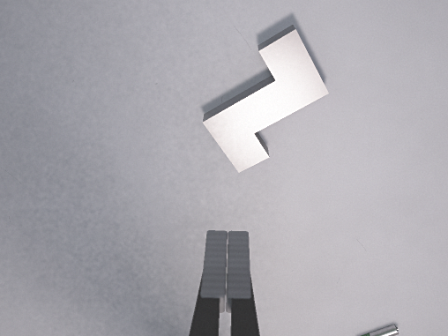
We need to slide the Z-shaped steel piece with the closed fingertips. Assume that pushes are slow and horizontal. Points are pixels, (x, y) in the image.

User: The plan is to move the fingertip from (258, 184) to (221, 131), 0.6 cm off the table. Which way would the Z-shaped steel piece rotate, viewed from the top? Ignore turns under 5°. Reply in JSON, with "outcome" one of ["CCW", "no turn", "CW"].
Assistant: {"outcome": "CW"}
